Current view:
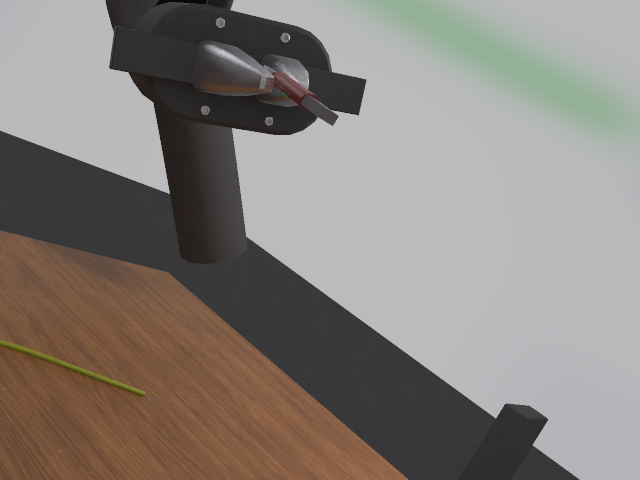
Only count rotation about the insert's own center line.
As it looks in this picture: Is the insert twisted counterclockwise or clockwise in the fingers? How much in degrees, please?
19 deg clockwise
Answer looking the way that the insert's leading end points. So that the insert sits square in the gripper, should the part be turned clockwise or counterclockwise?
clockwise
